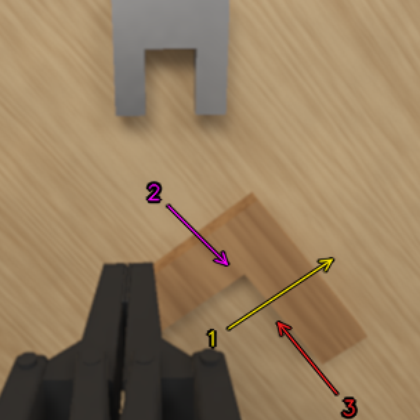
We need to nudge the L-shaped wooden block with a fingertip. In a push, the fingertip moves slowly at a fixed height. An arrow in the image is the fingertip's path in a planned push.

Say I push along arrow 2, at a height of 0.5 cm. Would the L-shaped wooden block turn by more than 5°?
No
